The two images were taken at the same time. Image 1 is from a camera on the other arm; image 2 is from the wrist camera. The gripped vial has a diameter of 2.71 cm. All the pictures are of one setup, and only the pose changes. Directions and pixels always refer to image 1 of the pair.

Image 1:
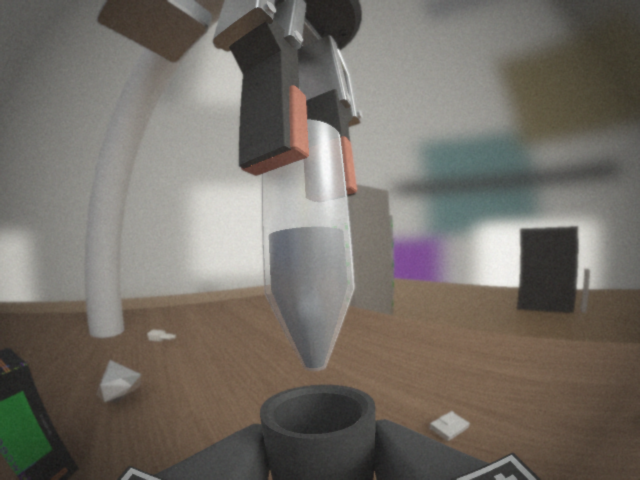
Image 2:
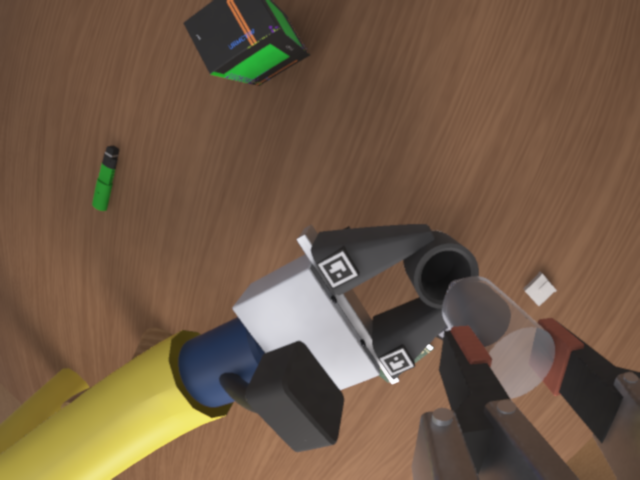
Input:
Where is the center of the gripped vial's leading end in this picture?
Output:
[314, 367]
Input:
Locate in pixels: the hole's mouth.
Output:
[317, 406]
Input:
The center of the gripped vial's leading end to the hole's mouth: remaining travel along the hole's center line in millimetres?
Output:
14.5 mm

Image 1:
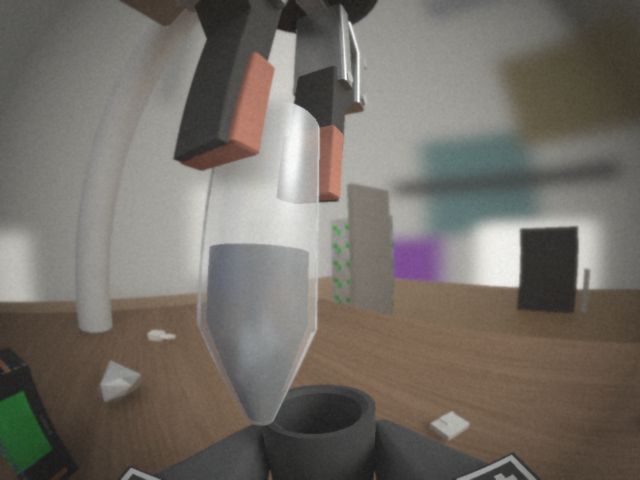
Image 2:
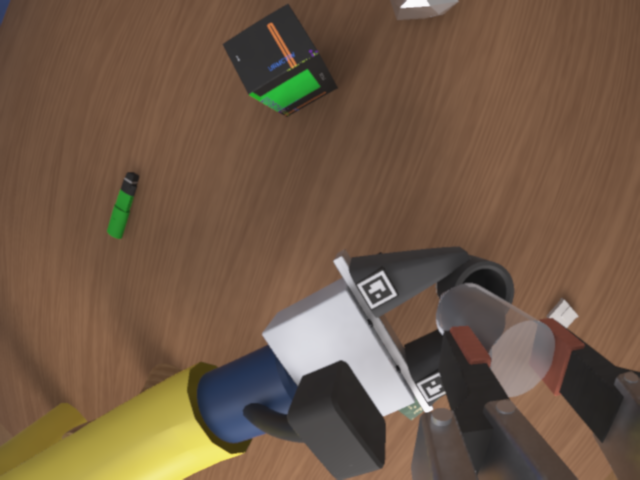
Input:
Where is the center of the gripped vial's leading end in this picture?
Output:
[259, 418]
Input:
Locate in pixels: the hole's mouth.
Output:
[317, 406]
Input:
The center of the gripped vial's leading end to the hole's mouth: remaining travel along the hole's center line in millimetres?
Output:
7.9 mm

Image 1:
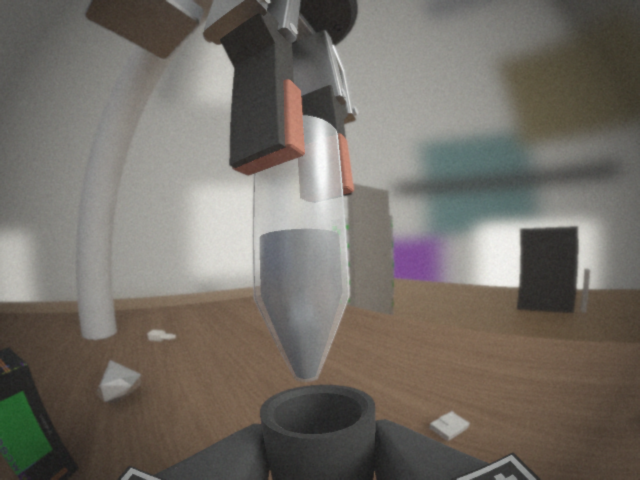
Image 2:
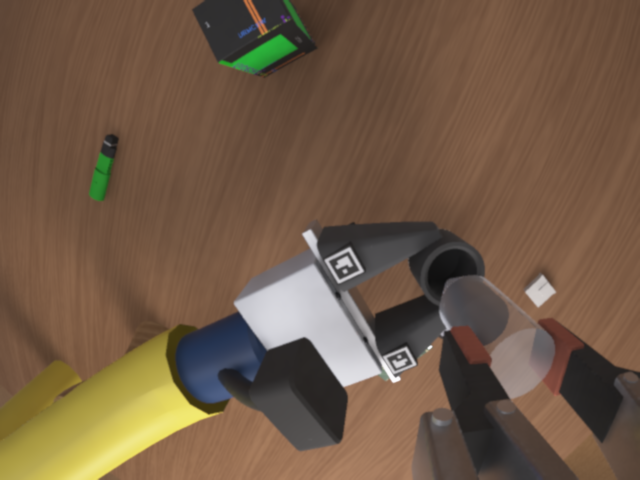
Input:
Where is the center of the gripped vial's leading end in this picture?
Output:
[306, 377]
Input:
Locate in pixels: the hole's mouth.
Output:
[317, 406]
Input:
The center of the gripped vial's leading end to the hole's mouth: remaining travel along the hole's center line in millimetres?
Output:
13.1 mm
